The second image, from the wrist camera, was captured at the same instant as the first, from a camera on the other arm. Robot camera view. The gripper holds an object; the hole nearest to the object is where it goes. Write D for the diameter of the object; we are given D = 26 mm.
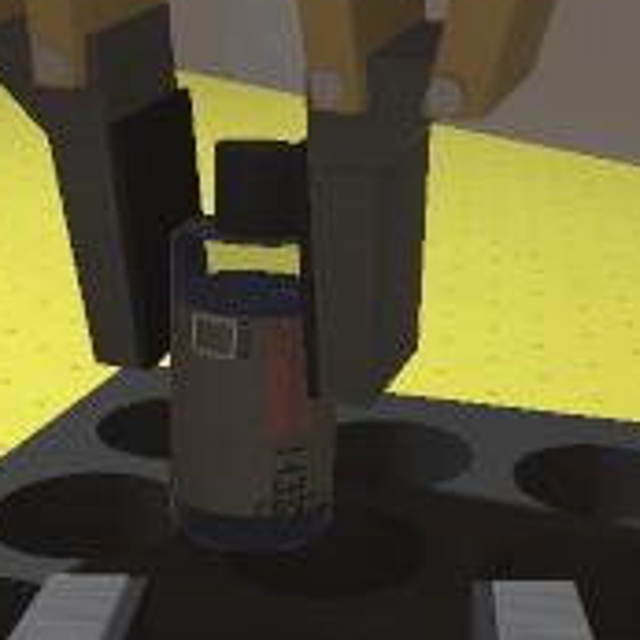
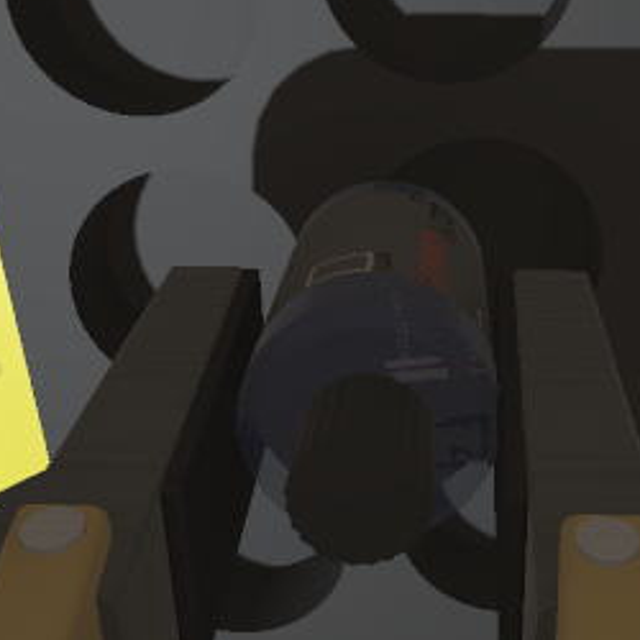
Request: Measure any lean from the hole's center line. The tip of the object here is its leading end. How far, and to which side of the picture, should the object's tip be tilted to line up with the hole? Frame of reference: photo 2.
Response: 2° to the right

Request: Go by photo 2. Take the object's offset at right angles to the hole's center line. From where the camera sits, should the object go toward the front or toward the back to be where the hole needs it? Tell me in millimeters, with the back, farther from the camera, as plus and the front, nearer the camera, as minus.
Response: -2 mm

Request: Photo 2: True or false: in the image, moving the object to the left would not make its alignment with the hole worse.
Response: False
